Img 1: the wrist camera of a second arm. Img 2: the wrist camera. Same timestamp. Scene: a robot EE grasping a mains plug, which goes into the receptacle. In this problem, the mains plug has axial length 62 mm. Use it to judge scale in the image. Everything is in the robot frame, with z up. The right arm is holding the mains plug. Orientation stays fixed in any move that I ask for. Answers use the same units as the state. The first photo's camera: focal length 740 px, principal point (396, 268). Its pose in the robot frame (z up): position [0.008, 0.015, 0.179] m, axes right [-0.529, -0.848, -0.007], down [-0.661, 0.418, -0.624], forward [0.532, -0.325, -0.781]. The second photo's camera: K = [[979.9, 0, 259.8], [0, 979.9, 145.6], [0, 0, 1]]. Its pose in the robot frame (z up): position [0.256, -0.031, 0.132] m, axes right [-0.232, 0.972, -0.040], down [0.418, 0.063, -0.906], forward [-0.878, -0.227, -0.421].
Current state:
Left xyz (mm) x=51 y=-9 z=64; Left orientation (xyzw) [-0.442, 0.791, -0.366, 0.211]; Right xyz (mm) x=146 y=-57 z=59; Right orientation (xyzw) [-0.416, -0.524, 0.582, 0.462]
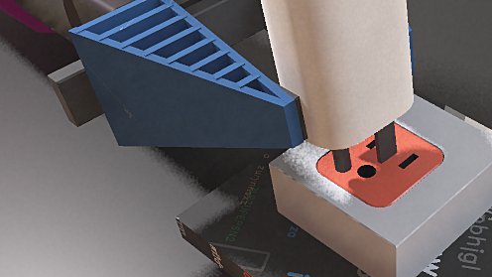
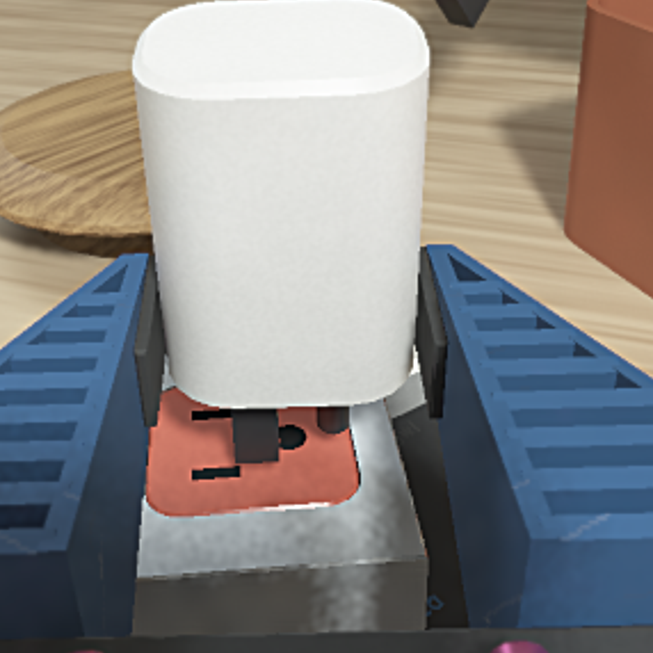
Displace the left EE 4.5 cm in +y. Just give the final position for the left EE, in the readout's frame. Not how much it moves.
x=51 y=36 z=64

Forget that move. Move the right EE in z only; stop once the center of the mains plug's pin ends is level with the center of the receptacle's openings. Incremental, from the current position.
x=0 y=0 z=-4
